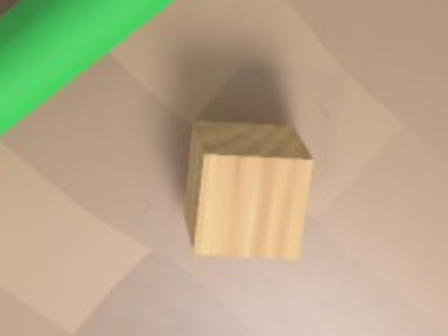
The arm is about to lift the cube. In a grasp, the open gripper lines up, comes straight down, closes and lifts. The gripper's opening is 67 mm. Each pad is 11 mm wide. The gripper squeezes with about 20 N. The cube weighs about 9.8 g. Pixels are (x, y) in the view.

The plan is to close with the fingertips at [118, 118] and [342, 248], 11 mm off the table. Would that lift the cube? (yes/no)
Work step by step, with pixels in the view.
Way in: clear.
The fingers overlap it by 14 mm from their tips.
Width at the pads: 32 mm
Once gripped, the pads press on it about 5° from head-on.
Weight: about 9.8 g
Center of mass: [244, 188], 2 mm horizontally from the middle of where it's gripped
The pads can hold that.
Answer: yes
